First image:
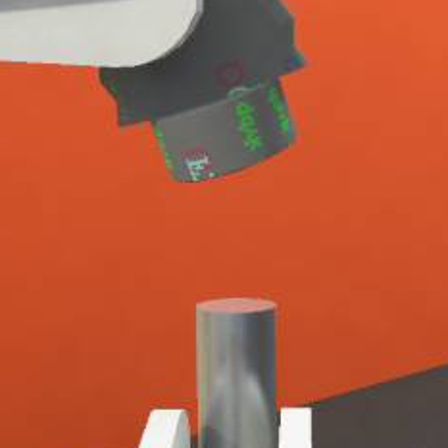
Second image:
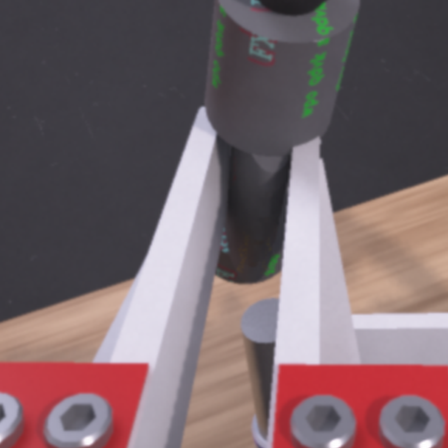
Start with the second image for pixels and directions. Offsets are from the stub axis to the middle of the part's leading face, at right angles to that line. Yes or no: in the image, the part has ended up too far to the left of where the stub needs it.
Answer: Yes
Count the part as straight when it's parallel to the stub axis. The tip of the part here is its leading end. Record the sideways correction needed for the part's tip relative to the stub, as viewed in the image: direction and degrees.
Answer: Right, 10°
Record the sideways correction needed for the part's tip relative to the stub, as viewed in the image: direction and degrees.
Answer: Right, 10°
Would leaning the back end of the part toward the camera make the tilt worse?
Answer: Yes
